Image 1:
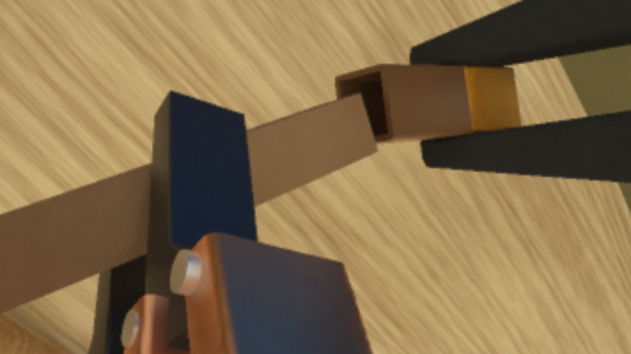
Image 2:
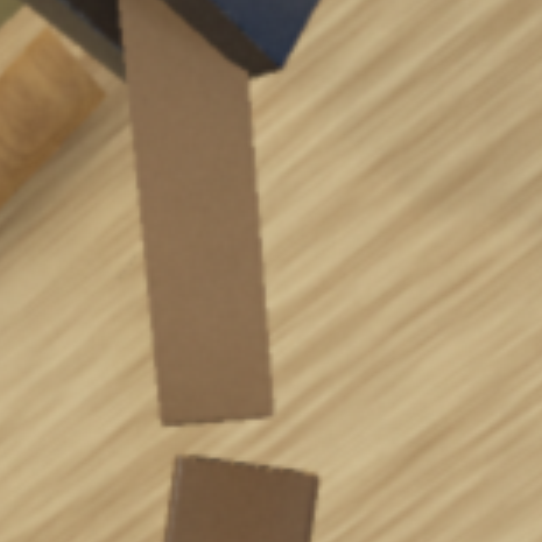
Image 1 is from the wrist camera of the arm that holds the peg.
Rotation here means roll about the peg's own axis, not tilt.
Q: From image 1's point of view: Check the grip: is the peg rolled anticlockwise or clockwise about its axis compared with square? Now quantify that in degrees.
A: Clockwise, 27°
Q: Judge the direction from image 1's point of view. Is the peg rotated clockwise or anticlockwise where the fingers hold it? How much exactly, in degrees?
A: Clockwise, 27°
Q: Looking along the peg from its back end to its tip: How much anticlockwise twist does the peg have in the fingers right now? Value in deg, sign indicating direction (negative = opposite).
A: -27
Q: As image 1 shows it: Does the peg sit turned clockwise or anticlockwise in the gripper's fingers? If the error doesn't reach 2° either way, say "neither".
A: Clockwise
